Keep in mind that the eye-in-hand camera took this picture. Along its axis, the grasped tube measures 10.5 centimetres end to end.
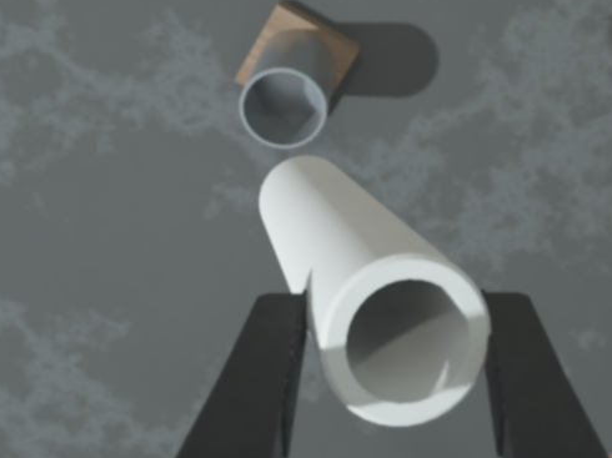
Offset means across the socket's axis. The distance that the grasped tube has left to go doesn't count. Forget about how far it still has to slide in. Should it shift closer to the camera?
No
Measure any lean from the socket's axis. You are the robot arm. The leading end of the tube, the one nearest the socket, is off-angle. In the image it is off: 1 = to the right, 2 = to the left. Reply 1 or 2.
2
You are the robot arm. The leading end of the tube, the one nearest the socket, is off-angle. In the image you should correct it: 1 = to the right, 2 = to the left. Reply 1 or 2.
1
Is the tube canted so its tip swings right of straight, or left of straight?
Left
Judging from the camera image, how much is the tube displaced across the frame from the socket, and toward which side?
11.7 mm toward the right
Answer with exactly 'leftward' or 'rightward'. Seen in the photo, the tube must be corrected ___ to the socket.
leftward
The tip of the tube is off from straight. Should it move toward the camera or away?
toward
